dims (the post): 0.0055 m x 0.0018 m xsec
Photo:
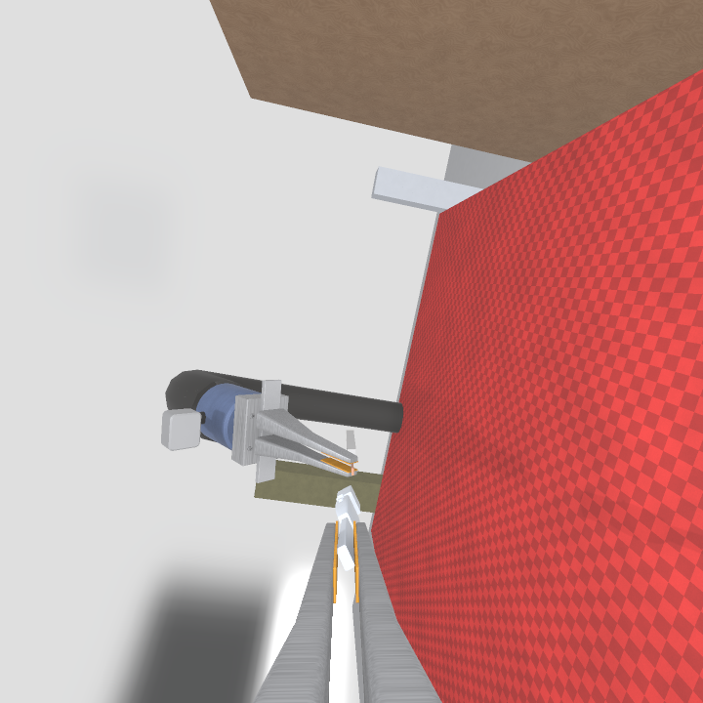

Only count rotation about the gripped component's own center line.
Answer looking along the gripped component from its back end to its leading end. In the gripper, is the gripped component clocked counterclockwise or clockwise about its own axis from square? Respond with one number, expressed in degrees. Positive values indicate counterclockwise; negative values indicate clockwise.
26

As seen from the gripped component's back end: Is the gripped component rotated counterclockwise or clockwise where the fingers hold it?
Counterclockwise
